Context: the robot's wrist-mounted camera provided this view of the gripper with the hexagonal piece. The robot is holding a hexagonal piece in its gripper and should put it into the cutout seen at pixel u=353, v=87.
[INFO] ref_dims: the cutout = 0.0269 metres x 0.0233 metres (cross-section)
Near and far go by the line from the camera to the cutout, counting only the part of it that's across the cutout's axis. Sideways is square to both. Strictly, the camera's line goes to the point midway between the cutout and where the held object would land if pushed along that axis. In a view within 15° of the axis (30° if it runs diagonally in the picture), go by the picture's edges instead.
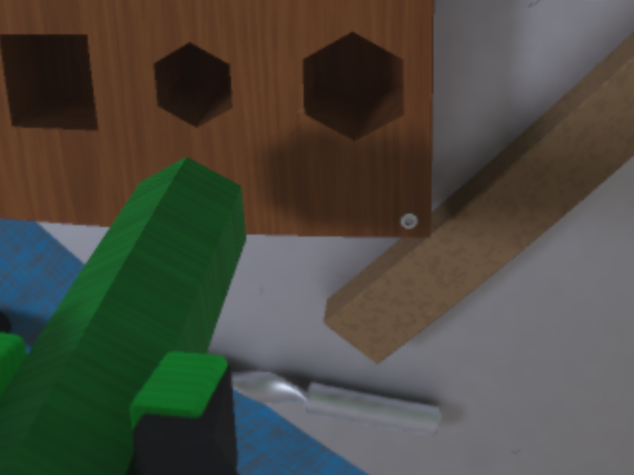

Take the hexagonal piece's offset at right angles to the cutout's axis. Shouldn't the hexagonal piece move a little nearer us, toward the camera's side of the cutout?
Yes

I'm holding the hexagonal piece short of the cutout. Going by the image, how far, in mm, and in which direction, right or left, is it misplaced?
23.9 mm, left
